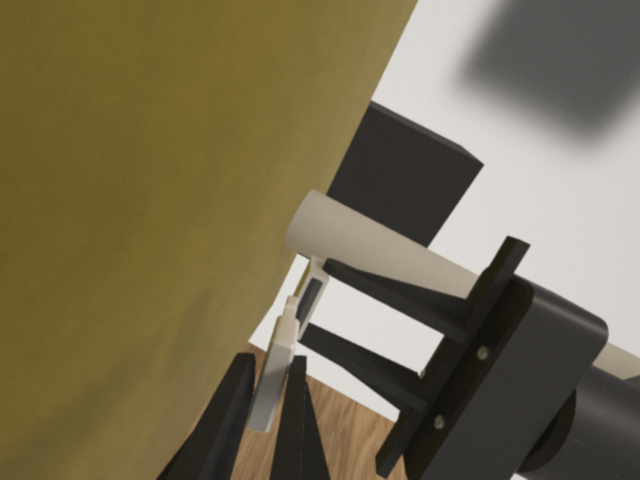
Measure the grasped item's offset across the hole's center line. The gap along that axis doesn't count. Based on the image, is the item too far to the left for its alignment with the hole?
Yes

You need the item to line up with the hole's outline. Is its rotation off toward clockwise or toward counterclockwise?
It's off toward counterclockwise.

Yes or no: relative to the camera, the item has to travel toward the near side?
Yes

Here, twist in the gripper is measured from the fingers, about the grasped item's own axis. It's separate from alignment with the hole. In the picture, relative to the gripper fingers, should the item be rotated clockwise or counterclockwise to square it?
It should be rotated counterclockwise.
